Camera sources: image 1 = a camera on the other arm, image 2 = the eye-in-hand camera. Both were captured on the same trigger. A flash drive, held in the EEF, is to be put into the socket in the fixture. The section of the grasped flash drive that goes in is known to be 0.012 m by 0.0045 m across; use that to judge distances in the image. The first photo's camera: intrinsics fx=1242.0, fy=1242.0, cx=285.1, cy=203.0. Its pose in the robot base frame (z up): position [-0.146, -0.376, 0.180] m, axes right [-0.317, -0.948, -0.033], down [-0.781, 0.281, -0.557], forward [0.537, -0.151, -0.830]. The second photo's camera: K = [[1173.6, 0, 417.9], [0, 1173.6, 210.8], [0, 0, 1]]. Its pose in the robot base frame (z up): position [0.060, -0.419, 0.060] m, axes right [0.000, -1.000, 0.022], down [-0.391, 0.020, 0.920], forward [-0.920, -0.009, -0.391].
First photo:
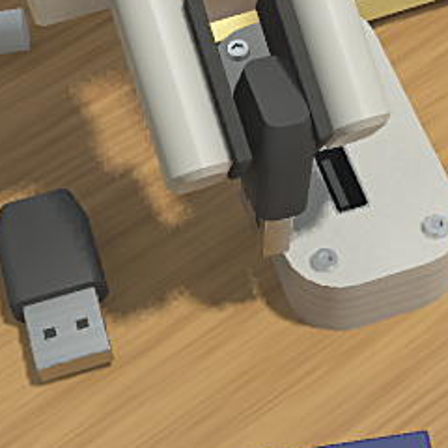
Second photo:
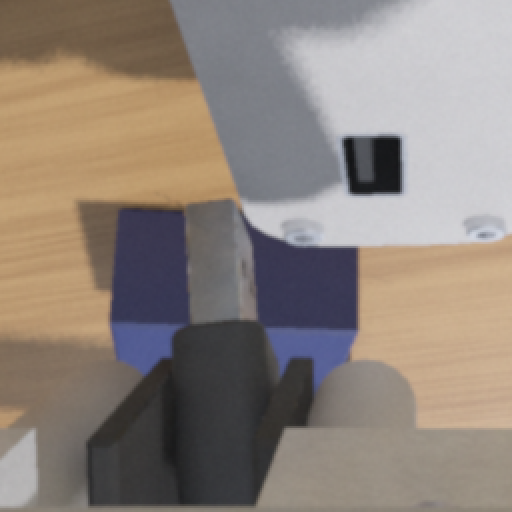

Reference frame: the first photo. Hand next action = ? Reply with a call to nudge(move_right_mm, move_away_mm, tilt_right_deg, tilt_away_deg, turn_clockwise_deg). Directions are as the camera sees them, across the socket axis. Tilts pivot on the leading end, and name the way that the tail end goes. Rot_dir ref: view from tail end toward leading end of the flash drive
nudge(12.4, 10.1, -6, -1, 0)
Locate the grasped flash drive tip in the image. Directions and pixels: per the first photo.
(264,224)
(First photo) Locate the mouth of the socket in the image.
(340,178)
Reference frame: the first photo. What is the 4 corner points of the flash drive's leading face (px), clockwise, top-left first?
(239,197), (266,191), (290,251), (262,258)
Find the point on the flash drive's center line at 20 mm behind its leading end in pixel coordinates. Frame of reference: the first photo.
(271,145)
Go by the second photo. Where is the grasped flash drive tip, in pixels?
(219,224)
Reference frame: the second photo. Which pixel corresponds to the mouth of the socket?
(373,166)
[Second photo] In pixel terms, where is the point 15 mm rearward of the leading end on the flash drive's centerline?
(229,378)
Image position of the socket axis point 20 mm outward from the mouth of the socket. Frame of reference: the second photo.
(375,381)
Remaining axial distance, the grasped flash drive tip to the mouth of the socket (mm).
2.8 mm
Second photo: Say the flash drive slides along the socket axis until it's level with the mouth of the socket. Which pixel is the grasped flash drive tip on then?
(220,196)
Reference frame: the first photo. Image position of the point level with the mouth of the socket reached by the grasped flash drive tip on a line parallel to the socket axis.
(265,233)
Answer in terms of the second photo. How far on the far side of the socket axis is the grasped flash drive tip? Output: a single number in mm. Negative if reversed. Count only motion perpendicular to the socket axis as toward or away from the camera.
+7.6
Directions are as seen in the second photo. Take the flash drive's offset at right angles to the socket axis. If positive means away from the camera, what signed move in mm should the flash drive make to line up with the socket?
-7.6 mm
